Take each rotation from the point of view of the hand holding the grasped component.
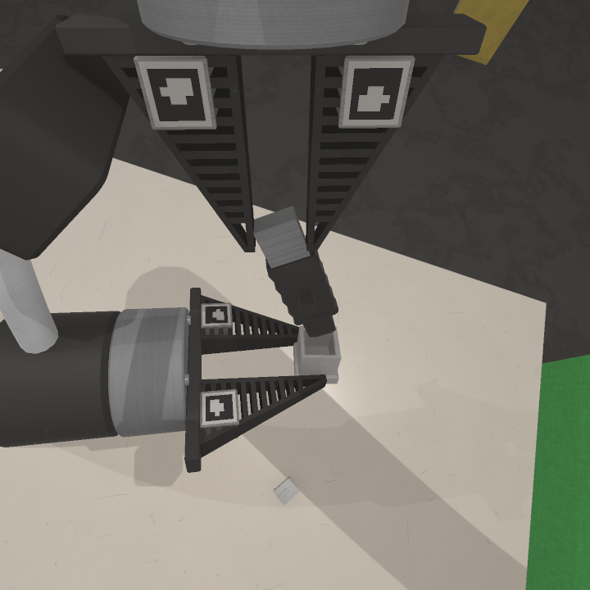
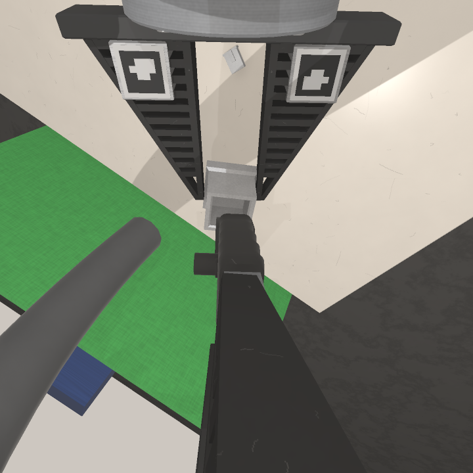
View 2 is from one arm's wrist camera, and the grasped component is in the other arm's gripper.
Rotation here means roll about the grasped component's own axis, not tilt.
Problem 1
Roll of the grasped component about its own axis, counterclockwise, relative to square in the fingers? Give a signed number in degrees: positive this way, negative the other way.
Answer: 5
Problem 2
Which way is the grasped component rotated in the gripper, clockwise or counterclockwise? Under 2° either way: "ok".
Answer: Counterclockwise
